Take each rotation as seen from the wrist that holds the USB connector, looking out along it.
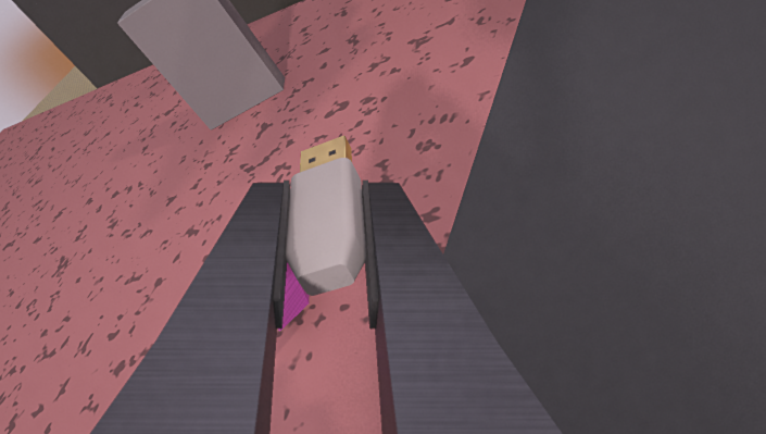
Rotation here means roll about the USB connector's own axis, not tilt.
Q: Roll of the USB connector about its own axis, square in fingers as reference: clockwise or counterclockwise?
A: Counterclockwise

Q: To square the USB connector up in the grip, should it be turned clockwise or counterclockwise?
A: Clockwise
